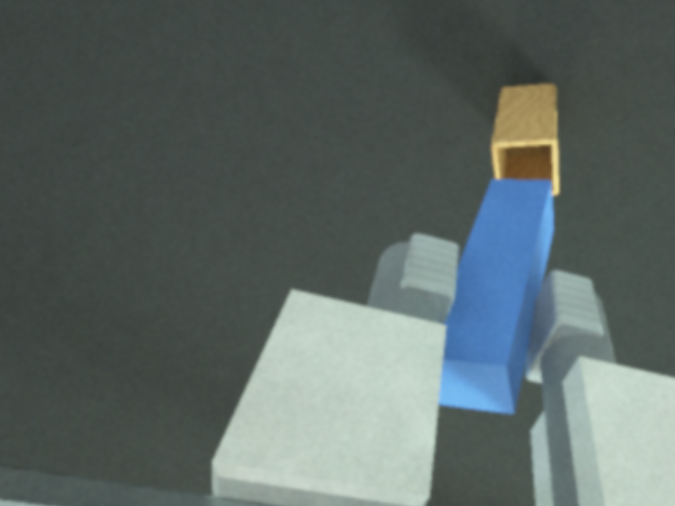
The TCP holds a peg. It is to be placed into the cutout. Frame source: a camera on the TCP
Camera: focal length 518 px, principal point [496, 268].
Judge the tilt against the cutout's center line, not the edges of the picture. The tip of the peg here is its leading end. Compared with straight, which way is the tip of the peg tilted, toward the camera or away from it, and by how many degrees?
Toward the camera, 4°

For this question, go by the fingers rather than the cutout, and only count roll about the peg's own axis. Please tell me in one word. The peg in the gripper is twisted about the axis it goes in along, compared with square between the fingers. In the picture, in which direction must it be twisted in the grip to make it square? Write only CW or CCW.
CW

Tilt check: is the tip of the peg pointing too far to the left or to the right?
right

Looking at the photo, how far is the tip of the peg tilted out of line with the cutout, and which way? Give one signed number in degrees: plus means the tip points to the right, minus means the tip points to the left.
8°
